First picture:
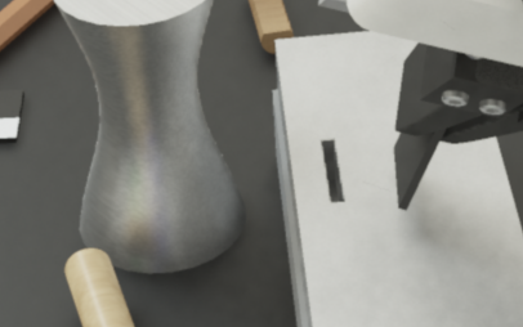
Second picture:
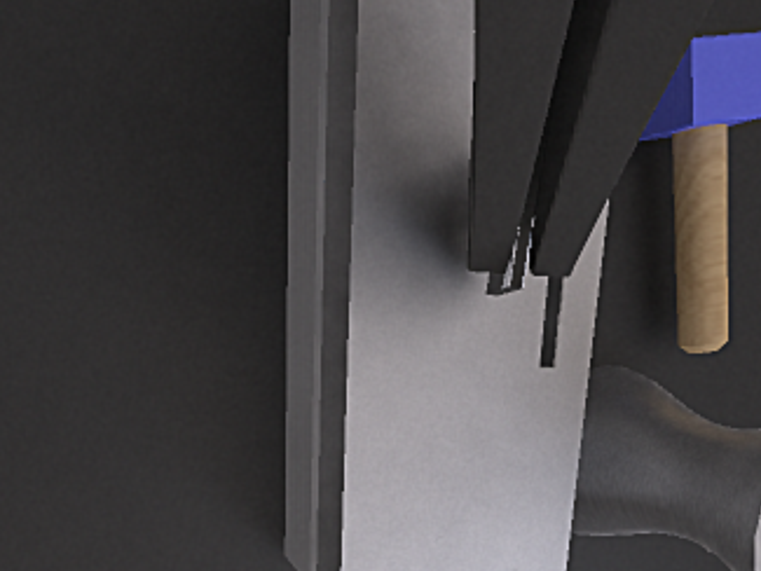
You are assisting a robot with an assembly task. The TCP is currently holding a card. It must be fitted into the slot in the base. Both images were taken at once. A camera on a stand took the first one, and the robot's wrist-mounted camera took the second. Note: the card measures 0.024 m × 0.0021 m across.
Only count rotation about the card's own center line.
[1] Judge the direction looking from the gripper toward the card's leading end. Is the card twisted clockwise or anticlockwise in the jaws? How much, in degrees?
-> clockwise, 5°
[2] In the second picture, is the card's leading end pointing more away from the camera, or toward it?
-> away
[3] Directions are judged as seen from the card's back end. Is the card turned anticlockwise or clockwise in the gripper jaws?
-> clockwise
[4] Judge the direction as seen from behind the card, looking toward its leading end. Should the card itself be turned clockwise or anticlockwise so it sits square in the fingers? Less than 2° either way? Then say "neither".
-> anticlockwise
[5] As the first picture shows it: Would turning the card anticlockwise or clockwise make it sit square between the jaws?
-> anticlockwise
